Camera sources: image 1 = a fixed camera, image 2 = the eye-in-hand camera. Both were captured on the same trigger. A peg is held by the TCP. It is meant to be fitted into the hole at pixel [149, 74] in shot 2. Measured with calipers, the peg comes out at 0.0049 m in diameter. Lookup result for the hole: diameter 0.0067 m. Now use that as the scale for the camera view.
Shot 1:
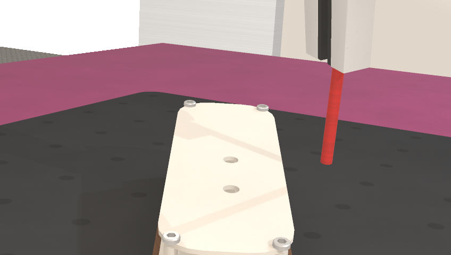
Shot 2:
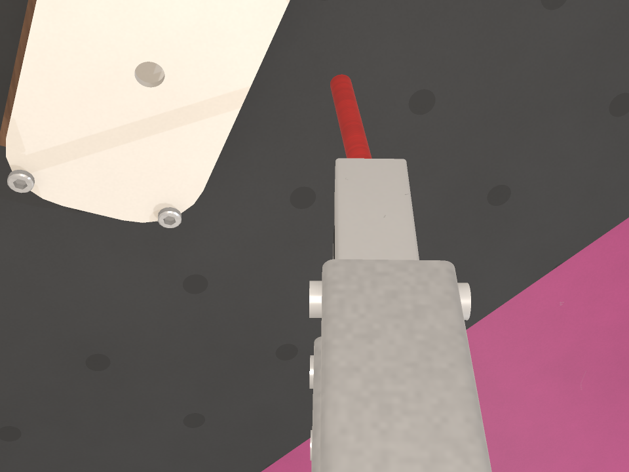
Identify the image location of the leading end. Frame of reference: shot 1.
(326, 162)
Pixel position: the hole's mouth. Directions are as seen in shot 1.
(231, 189)
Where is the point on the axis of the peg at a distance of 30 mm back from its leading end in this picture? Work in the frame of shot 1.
(335, 94)
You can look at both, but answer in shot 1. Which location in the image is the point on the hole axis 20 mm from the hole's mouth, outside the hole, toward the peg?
(234, 143)
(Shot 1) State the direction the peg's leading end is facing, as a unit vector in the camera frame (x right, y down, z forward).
[-0.06, 0.92, 0.38]
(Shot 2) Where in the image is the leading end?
(340, 83)
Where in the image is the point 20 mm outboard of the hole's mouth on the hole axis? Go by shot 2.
(145, 126)
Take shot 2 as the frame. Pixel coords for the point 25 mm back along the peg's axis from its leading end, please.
(357, 151)
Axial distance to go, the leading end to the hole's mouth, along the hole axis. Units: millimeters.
6 mm
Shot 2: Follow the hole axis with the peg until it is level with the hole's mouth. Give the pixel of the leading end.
(336, 68)
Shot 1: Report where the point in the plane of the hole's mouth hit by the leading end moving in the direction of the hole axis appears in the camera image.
(324, 175)
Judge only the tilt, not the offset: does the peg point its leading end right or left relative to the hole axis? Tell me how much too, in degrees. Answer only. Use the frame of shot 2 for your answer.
0°
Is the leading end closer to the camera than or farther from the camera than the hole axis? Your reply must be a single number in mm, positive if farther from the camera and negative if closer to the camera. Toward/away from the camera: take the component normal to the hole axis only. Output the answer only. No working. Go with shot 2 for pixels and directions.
2
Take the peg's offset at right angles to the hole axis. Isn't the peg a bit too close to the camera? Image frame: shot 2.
No
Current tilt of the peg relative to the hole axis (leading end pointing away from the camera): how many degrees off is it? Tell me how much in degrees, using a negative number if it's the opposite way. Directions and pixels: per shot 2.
0
